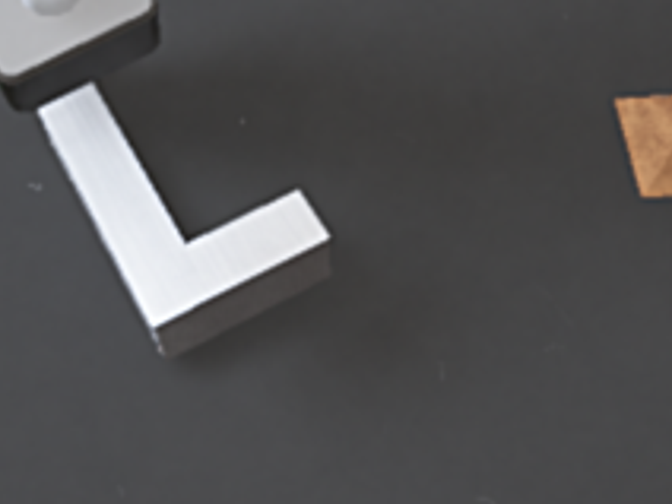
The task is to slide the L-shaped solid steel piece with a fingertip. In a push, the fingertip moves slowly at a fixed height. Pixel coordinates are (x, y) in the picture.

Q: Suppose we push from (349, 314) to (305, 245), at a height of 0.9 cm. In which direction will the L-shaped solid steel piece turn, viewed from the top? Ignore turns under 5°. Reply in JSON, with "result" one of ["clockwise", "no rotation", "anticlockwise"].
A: {"result": "anticlockwise"}
